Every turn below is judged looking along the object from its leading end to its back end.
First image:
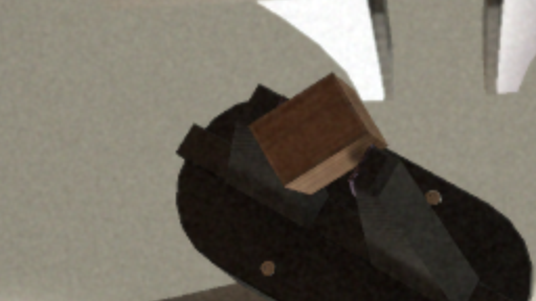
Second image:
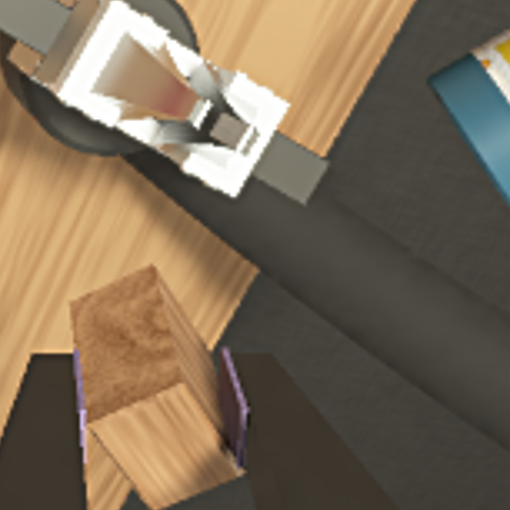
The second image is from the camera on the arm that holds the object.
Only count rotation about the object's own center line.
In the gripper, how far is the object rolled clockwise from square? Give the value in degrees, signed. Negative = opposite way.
30

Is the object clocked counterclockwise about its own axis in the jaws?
No
